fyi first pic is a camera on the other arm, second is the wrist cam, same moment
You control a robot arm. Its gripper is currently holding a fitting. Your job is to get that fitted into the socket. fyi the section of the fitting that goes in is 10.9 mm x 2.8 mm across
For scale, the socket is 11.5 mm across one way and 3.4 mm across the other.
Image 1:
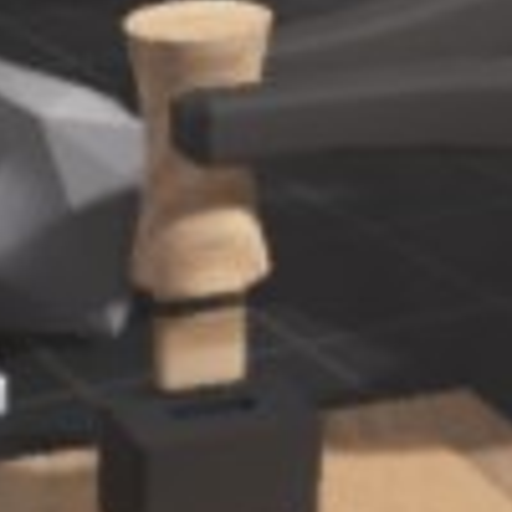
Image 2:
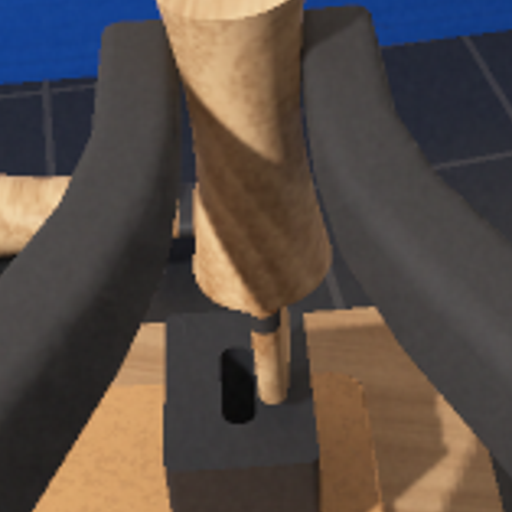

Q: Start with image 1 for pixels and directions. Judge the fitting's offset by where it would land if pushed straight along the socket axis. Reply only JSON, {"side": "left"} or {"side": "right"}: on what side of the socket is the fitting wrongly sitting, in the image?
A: {"side": "left"}

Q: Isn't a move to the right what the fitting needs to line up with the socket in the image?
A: Yes

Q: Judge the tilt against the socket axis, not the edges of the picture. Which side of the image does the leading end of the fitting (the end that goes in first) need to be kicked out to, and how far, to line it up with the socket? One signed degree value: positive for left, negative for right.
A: 2°

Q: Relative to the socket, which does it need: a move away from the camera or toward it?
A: toward

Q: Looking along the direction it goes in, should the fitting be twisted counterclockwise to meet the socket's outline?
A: Yes.

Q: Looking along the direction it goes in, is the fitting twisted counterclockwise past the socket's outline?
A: No.

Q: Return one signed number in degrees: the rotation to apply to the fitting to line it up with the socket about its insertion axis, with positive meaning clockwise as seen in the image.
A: -6

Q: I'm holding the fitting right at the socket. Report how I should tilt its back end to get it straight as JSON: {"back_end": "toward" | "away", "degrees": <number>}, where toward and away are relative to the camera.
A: {"back_end": "away", "degrees": 3}

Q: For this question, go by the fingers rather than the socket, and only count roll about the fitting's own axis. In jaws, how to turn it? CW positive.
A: -6°

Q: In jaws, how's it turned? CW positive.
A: +6°
